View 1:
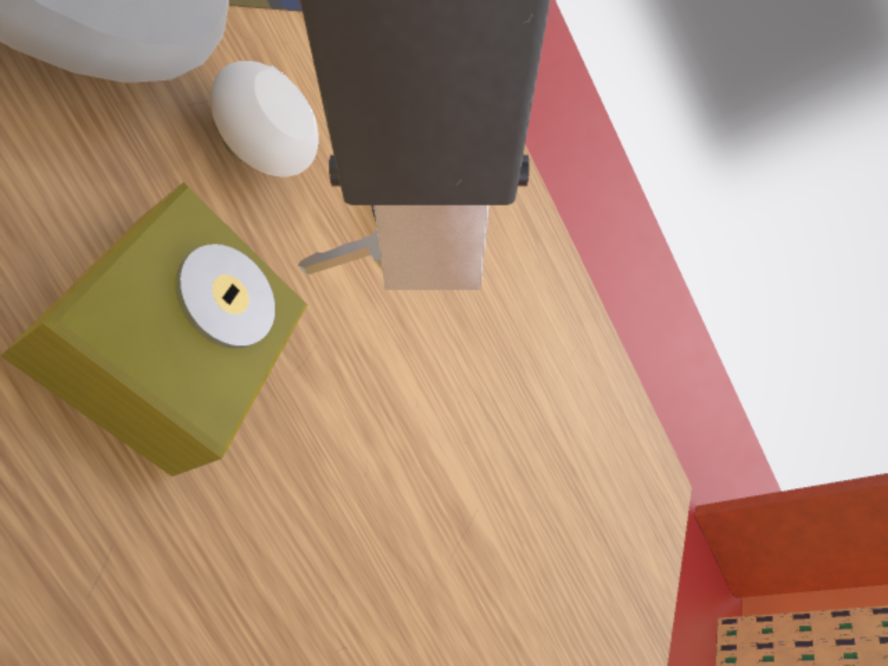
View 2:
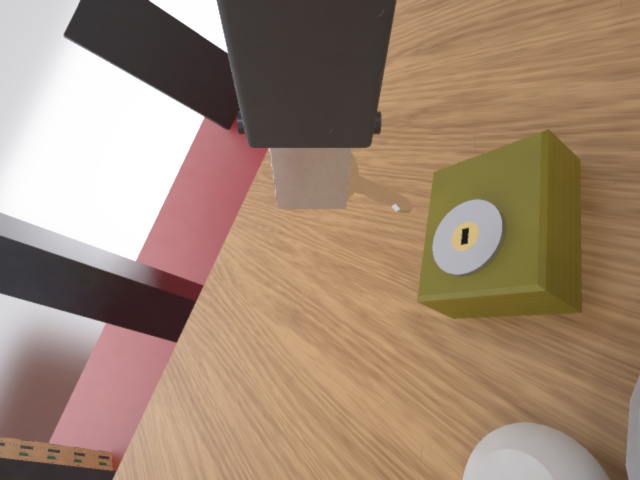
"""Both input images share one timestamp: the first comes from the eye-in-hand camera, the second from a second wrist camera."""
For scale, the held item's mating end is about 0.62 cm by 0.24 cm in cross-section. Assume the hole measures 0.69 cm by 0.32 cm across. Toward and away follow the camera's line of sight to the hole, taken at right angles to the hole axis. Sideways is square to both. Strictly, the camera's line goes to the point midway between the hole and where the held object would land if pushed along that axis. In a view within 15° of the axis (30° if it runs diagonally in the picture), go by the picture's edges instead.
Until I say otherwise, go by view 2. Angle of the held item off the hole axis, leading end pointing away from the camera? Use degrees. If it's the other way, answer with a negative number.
-8

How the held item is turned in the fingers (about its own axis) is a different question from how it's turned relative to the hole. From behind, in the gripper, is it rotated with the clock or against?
with

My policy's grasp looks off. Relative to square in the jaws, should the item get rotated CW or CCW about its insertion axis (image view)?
CCW

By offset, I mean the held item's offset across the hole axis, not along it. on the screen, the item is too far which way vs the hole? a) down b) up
a

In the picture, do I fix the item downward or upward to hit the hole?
Fix it upward in the picture.

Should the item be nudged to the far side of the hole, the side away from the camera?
No

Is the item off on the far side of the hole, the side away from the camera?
Yes

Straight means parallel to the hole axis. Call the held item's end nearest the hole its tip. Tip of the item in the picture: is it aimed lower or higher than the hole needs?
higher

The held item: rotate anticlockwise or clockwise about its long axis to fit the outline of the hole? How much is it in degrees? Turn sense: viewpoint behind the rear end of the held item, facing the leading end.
3° clockwise

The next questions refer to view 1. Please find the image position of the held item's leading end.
[301, 266]

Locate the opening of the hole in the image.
[230, 294]

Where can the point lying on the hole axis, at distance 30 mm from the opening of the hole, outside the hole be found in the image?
[299, 253]

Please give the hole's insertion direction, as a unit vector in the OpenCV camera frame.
[-0.78, 0.32, 0.54]

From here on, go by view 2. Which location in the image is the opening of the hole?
[465, 236]

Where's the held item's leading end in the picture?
[410, 209]

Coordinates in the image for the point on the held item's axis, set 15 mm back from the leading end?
[376, 193]

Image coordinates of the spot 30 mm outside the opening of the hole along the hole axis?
[412, 203]

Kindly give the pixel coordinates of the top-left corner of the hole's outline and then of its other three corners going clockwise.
[462, 229], [469, 227], [467, 243], [460, 245]

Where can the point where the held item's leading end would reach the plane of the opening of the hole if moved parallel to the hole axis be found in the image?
[457, 238]

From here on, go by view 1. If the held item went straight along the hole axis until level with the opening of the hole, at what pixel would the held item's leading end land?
[240, 302]

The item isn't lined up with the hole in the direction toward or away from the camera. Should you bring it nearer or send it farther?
Nearer

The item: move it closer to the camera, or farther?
Closer

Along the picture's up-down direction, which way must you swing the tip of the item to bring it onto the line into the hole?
Downward

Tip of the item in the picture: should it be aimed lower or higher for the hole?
lower
